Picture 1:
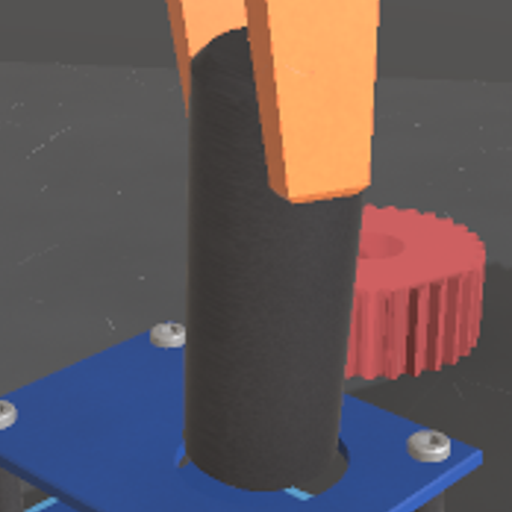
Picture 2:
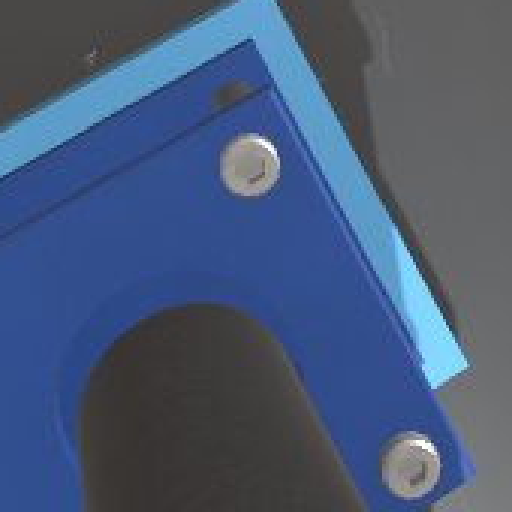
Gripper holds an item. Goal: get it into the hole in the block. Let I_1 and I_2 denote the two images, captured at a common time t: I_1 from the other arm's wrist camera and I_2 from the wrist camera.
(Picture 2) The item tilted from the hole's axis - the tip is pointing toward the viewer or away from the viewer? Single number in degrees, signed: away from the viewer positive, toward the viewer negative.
+1
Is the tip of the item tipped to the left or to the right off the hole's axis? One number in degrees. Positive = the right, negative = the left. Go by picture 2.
-8
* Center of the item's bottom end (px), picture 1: (259, 451)
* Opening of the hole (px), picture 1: (262, 457)
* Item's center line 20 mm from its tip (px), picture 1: (267, 331)
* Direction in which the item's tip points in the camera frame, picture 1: [-0.06, 0.80, 0.60]
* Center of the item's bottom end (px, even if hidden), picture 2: (185, 405)
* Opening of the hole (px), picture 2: (181, 393)
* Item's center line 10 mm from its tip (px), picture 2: (202, 461)
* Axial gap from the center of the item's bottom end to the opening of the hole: 1.3 mm
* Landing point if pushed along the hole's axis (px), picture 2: (185, 398)
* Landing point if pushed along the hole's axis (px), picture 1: (259, 459)
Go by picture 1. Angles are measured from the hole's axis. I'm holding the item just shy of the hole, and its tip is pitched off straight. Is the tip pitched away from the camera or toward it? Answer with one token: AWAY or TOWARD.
AWAY
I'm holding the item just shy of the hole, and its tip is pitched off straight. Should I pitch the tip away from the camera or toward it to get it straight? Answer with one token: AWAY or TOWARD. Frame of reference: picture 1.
TOWARD
